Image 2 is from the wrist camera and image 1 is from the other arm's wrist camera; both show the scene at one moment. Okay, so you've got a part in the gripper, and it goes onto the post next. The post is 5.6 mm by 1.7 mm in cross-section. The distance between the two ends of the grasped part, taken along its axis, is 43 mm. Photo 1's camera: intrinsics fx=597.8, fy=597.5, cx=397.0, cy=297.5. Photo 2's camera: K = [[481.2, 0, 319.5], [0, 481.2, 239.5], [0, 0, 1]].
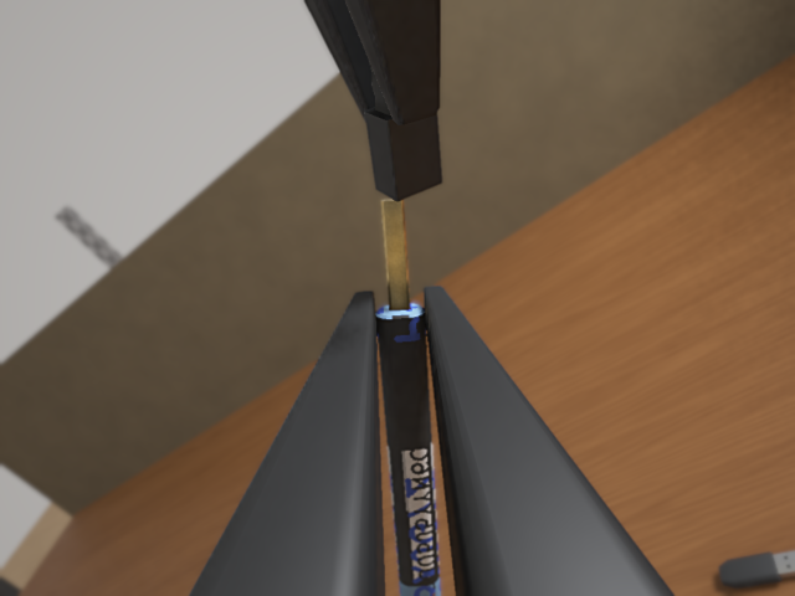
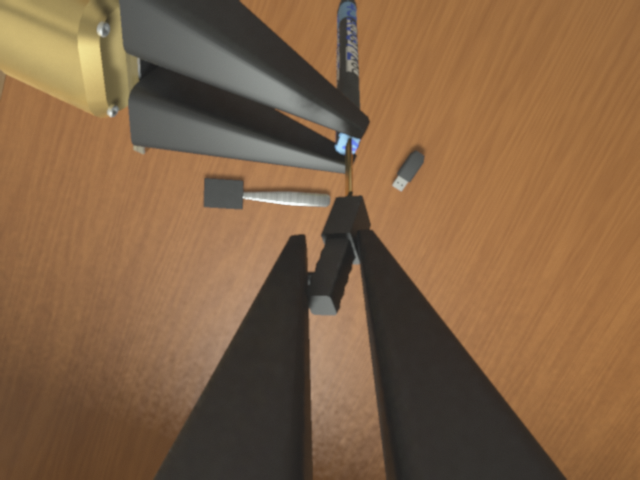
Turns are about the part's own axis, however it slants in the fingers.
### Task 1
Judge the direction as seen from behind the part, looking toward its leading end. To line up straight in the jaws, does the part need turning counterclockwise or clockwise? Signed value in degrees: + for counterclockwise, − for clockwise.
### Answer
-13
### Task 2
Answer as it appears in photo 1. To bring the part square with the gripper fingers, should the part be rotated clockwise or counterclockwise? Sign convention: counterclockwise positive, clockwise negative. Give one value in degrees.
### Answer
-13
